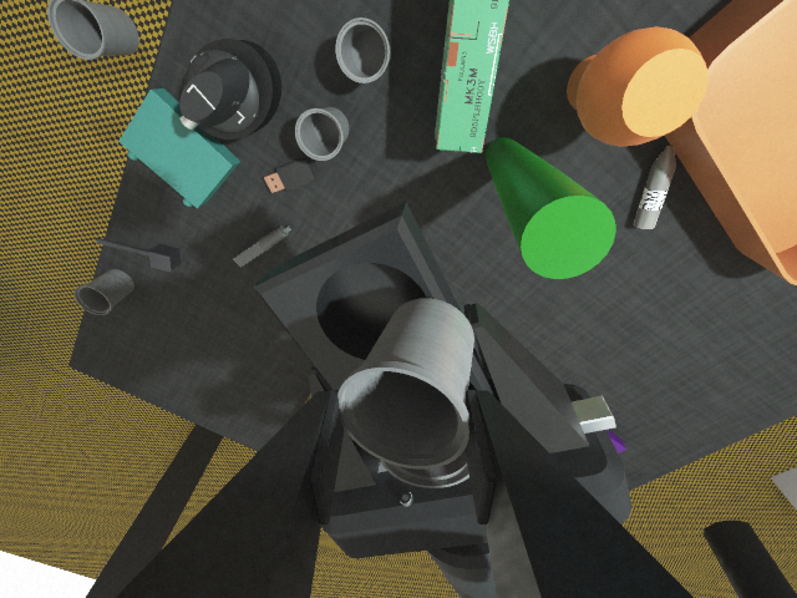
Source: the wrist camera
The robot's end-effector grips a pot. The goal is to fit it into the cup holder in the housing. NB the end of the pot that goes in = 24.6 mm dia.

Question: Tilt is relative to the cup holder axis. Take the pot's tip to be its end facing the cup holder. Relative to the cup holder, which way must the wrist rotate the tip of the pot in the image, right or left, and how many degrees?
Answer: Left, 10 degrees
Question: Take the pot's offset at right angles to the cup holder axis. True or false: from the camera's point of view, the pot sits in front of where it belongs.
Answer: False
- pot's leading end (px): (430, 336)
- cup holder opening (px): (373, 315)
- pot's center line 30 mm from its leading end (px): (402, 414)
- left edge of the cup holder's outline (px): (316, 306)
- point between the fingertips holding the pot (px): (402, 410)
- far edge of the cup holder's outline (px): (367, 360)
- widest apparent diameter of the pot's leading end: 87 px
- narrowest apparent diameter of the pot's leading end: 69 px
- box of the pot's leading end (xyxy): [389, 298, 474, 370]
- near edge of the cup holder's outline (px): (379, 263)
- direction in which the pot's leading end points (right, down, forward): [0.27, -0.47, 0.84]
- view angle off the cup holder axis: 34 degrees
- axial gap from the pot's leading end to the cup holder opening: 3.5 mm
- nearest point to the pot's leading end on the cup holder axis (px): (371, 322)
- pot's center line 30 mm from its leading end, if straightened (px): (427, 417)
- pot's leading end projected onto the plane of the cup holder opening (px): (430, 329)
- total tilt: 10 degrees
